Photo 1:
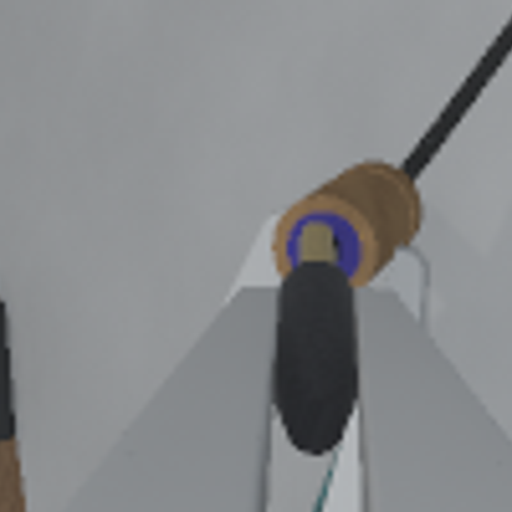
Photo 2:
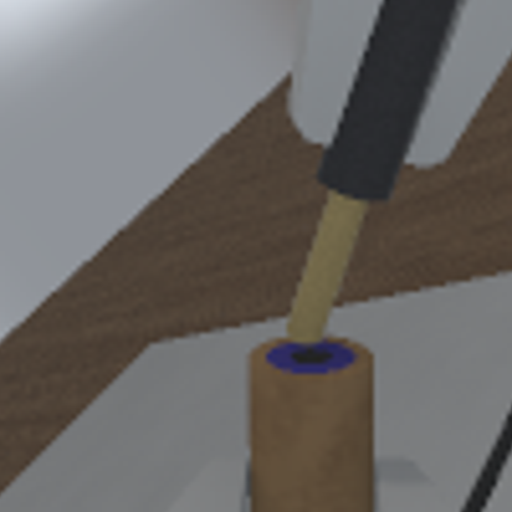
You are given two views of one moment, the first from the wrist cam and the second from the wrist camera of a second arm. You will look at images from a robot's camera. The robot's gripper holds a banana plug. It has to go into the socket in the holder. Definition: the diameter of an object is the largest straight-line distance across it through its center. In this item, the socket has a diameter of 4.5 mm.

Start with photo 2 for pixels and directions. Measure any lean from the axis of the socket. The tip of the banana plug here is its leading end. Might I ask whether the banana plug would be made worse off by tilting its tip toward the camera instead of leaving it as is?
No
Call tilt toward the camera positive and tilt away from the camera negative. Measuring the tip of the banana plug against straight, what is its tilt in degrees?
-4°
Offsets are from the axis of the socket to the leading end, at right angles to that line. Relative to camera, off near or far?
Far
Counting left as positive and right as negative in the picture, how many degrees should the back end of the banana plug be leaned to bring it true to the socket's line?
17°
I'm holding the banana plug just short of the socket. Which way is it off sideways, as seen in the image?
Left.
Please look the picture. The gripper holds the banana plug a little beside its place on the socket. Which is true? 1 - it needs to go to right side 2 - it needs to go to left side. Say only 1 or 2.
1
